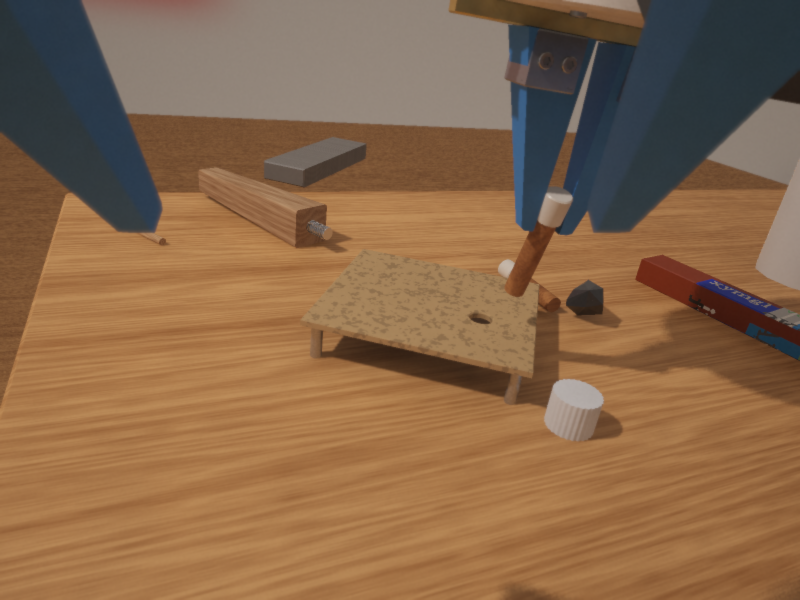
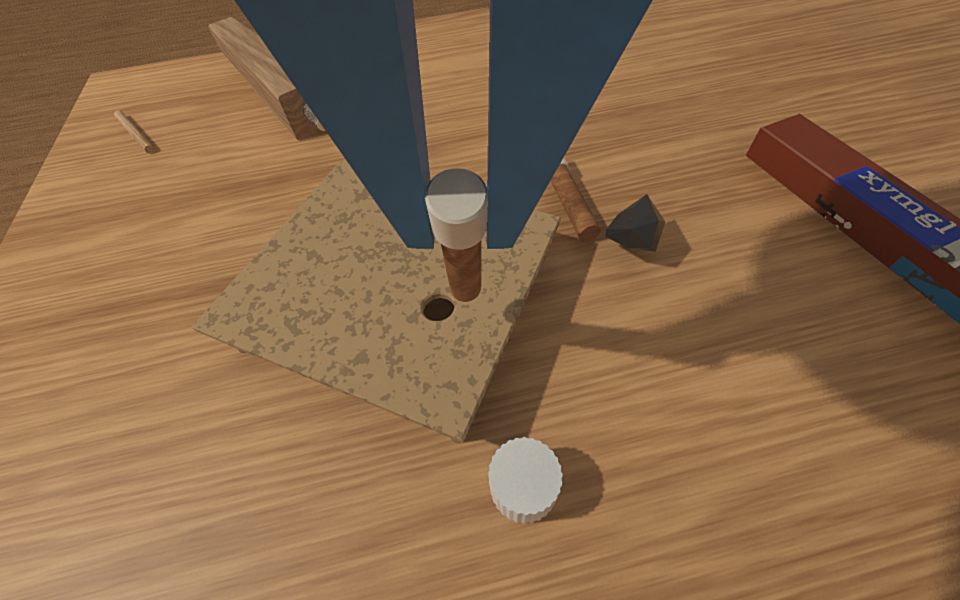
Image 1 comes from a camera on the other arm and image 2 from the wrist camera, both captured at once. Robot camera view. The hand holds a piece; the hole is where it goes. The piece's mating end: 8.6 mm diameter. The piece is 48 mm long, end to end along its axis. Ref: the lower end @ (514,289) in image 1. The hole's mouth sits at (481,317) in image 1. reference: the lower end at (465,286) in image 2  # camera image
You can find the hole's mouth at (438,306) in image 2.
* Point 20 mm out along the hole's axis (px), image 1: (489,276)
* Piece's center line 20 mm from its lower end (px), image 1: (531,253)
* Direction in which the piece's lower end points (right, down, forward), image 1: [-0.21, 0.71, 0.68]
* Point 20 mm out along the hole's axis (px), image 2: (428,265)
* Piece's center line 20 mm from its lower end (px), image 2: (462,258)
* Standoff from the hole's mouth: 16 mm
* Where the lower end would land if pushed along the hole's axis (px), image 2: (470,318)
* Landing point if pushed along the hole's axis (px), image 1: (506,323)
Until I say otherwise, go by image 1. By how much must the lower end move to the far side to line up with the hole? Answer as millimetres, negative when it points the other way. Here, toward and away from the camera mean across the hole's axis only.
+1
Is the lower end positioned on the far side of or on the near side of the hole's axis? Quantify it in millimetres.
1 mm to the near side
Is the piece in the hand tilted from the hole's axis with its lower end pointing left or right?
Left
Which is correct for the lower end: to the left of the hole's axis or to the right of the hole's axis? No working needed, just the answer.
Right
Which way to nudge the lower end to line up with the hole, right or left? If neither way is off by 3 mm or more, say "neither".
Left
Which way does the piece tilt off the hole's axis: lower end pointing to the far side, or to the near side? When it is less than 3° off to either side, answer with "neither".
Far side
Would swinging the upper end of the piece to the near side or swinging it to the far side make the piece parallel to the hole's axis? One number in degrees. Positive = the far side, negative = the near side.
+15
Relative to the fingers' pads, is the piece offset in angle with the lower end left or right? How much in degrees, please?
0°
